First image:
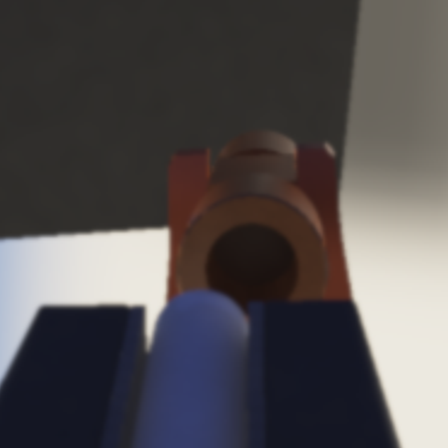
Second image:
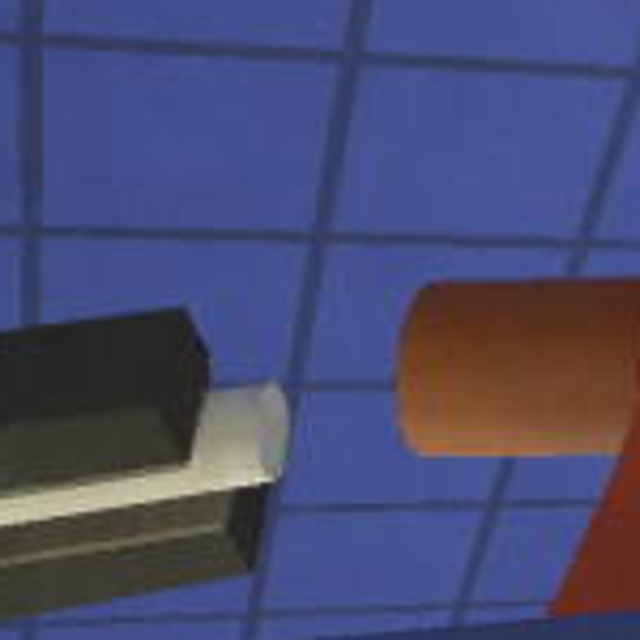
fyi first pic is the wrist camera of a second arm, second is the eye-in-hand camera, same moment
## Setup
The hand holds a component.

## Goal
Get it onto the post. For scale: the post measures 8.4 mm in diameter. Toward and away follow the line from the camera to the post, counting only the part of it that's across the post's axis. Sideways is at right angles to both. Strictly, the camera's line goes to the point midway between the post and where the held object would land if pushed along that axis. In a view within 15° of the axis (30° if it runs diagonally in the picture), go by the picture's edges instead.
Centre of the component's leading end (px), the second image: [426, 366]
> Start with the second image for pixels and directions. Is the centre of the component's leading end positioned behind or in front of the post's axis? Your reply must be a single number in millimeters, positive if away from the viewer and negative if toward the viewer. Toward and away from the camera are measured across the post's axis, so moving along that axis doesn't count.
-3.1
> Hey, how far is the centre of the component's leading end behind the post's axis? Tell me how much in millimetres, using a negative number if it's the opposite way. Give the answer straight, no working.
-3.1
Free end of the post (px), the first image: [200, 336]
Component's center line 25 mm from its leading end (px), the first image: [255, 236]
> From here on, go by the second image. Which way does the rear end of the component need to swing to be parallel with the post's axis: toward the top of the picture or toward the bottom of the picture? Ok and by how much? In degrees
7.6° up
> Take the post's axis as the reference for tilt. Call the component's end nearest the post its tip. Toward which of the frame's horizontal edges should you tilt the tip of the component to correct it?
Toward the bottom edge
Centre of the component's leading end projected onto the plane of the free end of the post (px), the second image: [259, 394]
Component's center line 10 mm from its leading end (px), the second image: [531, 365]
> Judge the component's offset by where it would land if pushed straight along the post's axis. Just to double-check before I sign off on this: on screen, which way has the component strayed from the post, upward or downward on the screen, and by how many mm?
Upward, 3.2 mm
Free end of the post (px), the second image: [272, 430]
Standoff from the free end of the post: 15.5 mm
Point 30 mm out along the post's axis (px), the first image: [210, 233]
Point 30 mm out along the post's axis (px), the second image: [591, 377]
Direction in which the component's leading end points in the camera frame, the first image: [-0.01, 0.01, -1.00]
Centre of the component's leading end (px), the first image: [252, 269]
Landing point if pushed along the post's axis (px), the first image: [251, 326]
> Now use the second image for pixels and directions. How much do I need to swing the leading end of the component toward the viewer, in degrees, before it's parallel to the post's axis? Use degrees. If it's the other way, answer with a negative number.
6.3
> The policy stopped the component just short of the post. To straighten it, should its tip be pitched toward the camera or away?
Its tip should be pitched toward the camera.
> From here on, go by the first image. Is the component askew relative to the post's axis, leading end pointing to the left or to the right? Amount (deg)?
1.2° left
